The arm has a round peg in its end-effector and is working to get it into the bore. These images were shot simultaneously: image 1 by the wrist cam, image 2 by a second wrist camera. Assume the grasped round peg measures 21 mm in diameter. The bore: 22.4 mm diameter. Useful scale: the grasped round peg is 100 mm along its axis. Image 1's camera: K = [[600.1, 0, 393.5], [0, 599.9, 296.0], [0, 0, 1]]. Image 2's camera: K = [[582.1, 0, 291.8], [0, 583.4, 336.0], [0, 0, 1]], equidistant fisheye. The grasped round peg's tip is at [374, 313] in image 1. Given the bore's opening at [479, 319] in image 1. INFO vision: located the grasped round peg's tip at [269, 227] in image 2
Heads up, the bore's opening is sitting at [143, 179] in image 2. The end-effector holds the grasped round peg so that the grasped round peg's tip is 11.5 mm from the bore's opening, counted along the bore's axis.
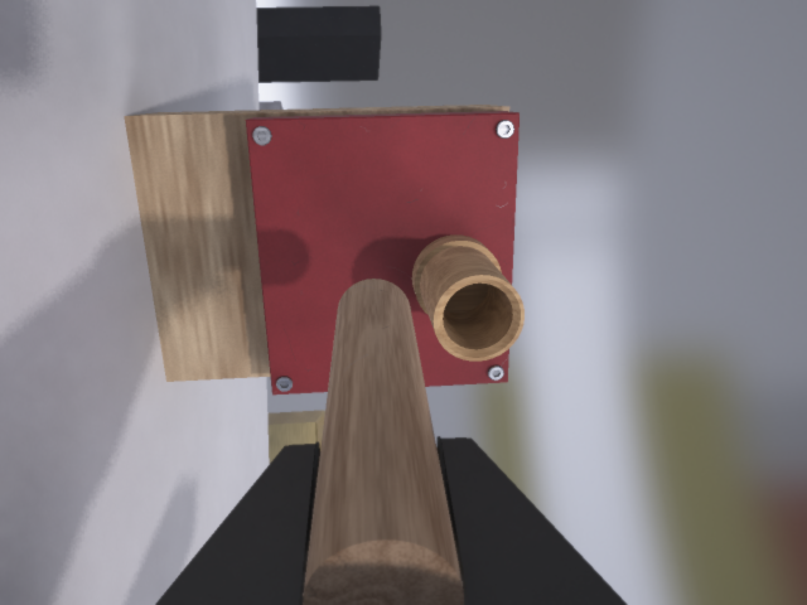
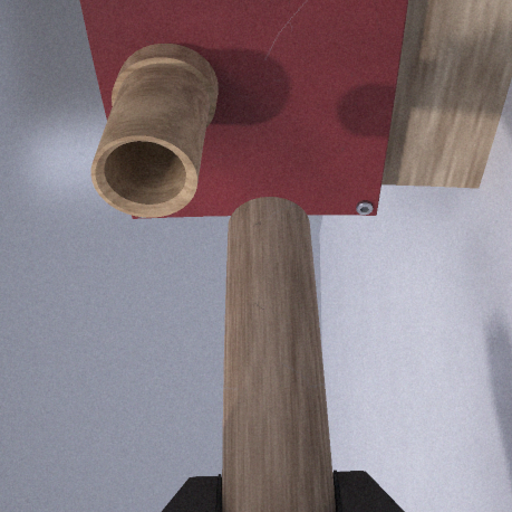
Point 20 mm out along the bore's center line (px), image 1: [494, 344]
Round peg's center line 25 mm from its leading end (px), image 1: [375, 351]
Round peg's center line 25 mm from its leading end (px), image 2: [271, 304]
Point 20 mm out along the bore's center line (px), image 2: [131, 233]
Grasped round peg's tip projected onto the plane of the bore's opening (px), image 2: [269, 197]
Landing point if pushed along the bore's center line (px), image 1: [372, 300]

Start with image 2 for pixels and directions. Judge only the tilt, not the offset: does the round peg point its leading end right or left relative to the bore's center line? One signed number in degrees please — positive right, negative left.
-1.4

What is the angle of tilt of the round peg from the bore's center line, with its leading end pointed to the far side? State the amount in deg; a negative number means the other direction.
2.0

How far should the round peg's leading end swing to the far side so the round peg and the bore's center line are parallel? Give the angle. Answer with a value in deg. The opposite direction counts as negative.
-2.0

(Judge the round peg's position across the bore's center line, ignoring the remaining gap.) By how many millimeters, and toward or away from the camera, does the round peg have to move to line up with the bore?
1.4 mm toward the camera.
